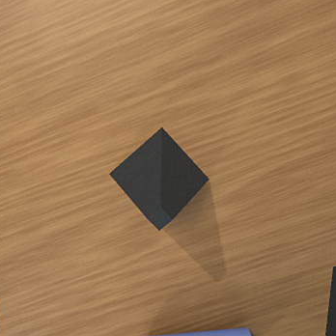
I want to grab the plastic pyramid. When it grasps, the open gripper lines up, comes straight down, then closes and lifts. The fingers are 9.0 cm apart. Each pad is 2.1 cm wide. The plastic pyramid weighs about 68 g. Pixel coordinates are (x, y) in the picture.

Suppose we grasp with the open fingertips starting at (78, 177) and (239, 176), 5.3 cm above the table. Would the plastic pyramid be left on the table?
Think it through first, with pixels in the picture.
Way in: clear.
The fingers overlap it by 1.7 cm from their tips.
They meet a corner or a slope.
That's too steep for friction to hold.
Answer: Yes.
